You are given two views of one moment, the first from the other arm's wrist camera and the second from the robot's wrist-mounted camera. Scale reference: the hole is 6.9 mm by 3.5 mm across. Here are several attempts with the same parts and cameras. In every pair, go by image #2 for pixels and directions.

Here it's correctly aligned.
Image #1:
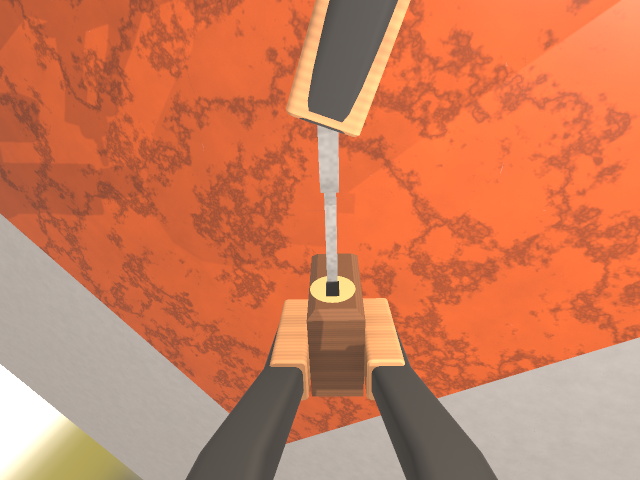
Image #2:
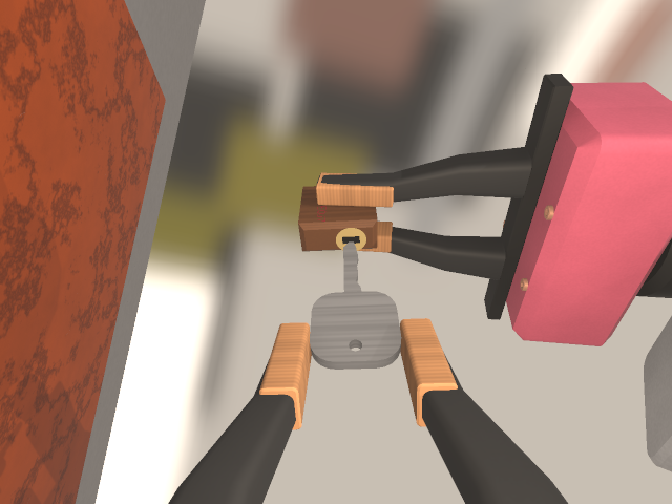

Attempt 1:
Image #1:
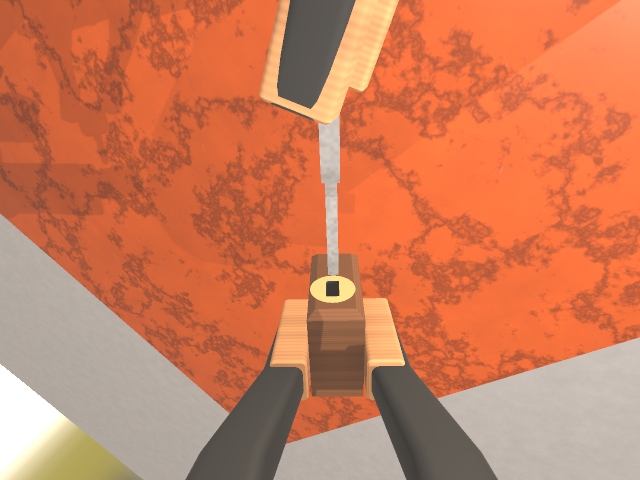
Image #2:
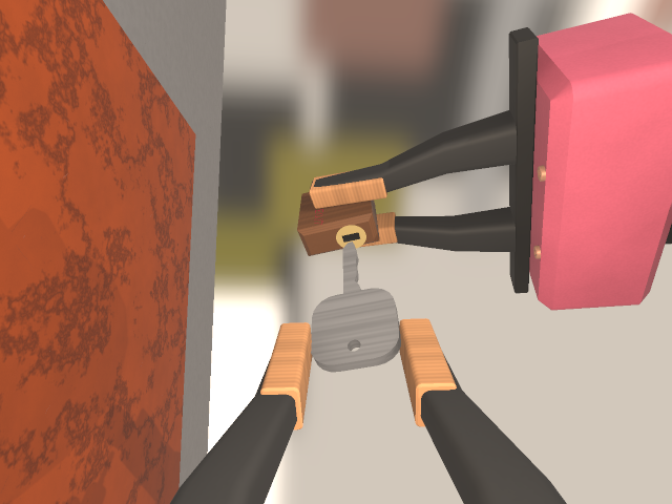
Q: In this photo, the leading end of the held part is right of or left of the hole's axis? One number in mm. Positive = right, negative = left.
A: -0.1
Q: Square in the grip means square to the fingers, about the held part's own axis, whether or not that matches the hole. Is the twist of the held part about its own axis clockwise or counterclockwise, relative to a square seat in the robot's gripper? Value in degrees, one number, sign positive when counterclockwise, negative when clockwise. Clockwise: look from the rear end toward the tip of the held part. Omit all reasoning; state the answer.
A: 12.6
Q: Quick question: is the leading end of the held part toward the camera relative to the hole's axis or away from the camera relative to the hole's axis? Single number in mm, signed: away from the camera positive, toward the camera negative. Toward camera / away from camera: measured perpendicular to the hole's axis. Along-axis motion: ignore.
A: -0.3
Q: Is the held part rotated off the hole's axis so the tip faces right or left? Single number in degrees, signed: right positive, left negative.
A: 0.0
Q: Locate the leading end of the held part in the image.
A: (351, 244)
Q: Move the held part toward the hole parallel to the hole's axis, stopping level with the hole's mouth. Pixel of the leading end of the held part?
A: (350, 236)
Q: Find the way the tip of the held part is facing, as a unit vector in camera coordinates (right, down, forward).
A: [0.00, -0.64, 0.77]

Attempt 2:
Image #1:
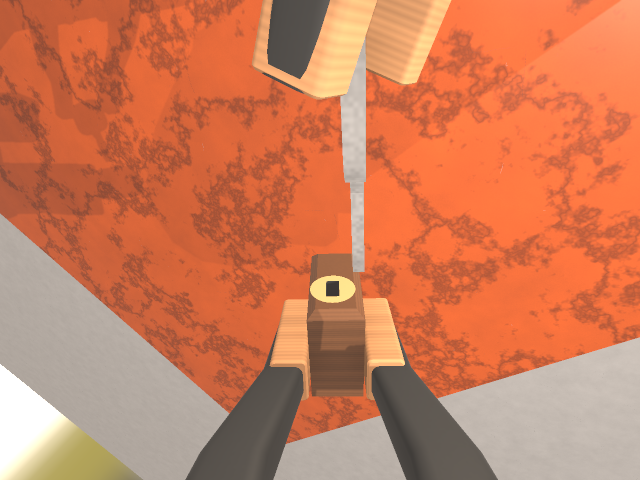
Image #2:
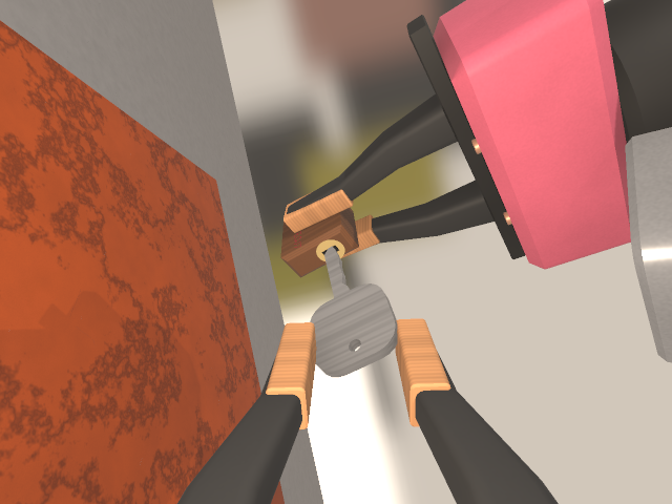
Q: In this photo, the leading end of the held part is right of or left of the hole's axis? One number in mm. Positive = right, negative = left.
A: 0.5
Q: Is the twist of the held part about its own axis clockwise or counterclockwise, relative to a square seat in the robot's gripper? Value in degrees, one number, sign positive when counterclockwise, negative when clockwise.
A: 24.5
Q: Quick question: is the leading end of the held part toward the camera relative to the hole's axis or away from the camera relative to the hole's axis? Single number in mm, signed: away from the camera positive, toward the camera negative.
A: -7.8
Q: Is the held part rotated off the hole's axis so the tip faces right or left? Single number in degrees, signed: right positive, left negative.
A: -6.1
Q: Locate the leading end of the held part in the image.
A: (331, 249)
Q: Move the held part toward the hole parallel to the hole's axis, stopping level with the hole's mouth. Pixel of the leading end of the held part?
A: (330, 236)
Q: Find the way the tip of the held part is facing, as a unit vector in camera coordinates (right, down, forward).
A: [-0.16, -0.60, 0.78]

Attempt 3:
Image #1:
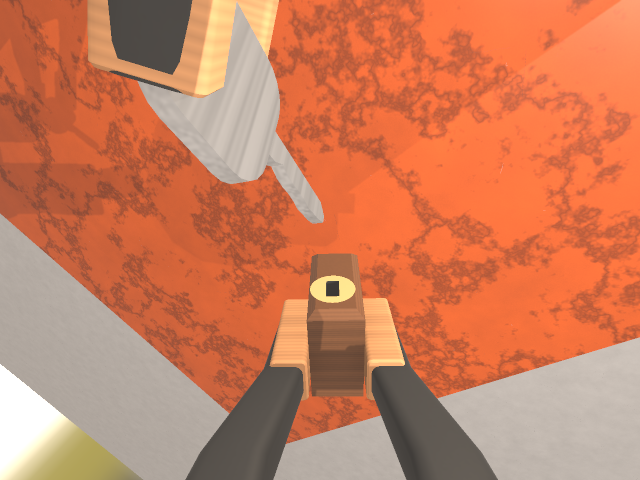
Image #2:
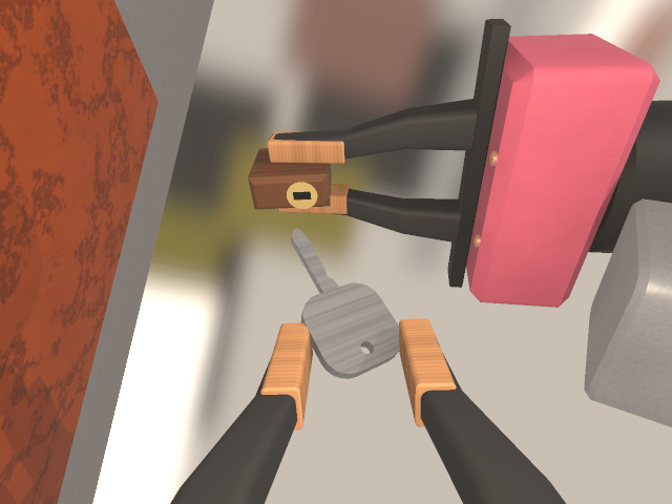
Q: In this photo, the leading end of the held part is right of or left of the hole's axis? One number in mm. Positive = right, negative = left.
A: -0.3
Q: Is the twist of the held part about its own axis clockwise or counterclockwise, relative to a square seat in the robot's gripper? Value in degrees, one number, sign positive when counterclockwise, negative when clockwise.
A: -18.4
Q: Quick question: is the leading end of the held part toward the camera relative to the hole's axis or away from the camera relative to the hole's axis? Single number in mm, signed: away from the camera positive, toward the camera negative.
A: 3.2
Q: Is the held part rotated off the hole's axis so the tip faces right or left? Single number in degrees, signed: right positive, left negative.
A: -31.8
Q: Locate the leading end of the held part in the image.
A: (295, 231)
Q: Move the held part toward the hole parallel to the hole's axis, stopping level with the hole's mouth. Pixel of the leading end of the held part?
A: (300, 202)
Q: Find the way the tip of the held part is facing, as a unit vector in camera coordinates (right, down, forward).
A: [-0.47, -0.75, 0.47]

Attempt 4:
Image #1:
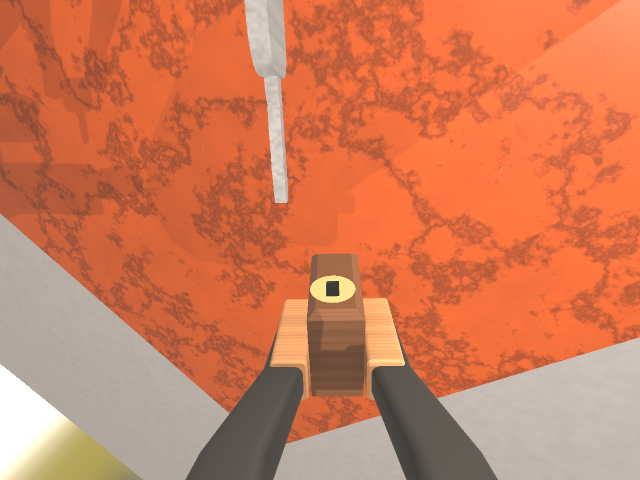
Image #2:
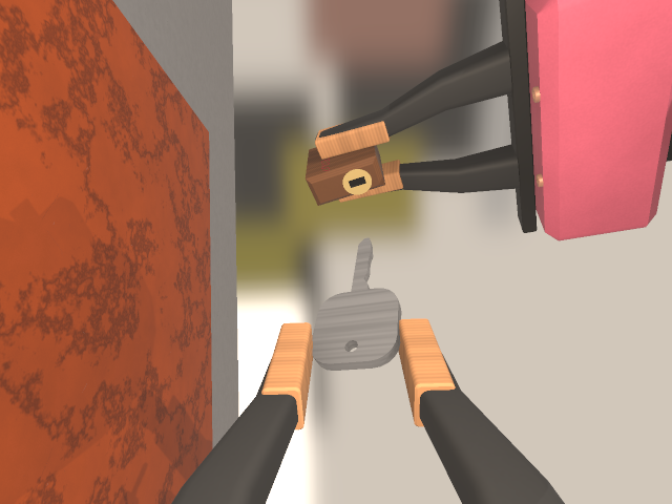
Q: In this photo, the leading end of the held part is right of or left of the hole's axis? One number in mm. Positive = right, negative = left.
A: 2.3
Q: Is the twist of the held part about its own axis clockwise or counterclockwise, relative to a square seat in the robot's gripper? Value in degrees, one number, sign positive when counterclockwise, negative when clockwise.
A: 17.2
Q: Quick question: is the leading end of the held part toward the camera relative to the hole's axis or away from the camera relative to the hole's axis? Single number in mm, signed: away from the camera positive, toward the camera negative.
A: 11.4
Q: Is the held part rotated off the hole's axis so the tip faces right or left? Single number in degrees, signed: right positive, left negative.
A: 8.5
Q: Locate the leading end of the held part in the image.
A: (368, 240)
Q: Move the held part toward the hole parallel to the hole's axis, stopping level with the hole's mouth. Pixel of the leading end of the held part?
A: (364, 204)
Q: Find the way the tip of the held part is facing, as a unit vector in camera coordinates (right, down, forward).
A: [0.15, -0.68, 0.72]
